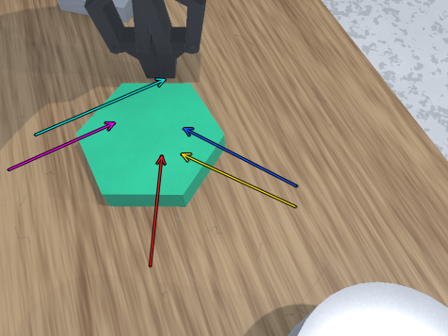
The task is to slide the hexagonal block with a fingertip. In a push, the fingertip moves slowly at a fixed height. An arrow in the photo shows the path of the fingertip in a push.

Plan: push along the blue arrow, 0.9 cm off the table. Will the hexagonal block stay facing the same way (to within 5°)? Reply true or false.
false
